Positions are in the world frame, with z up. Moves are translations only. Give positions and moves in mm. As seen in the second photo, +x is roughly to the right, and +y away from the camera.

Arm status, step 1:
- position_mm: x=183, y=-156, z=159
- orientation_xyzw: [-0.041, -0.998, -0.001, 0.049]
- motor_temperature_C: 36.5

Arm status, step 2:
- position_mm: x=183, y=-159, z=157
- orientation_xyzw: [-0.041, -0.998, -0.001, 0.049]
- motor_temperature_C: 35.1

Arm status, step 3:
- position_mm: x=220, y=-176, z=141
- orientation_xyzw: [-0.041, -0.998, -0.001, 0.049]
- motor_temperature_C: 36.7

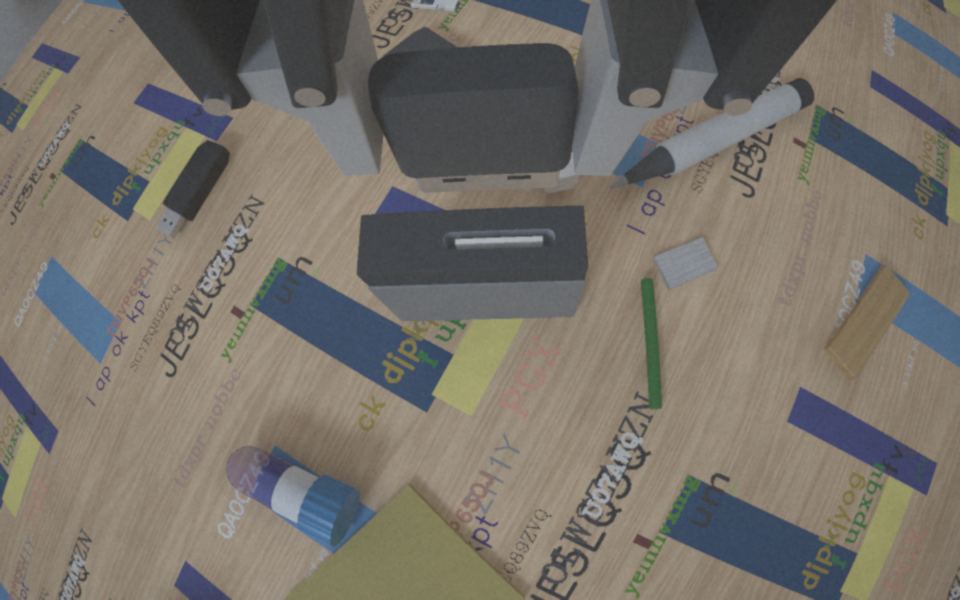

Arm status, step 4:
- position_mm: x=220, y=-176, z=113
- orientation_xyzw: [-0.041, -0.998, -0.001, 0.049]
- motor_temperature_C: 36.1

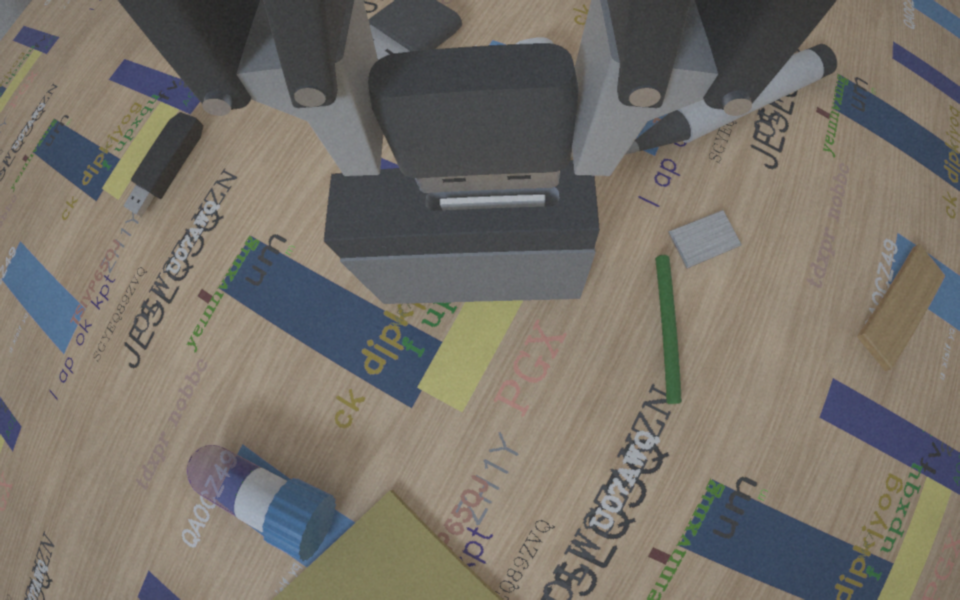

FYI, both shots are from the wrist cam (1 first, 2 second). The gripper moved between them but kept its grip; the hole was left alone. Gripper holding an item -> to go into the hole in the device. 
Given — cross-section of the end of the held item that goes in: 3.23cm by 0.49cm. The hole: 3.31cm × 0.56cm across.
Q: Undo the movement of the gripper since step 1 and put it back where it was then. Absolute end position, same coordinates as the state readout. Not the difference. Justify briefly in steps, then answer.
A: Now at x=220, y=-176, z=113
Move by x=-37, y=20, z=46
x: 220 - 37 = 183
y: -176 + 20 = -156
z: 113 + 46 = 159
=> x=183, y=-156, z=159
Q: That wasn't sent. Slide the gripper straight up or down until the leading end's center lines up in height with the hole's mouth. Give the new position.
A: x=220, y=-176, z=104
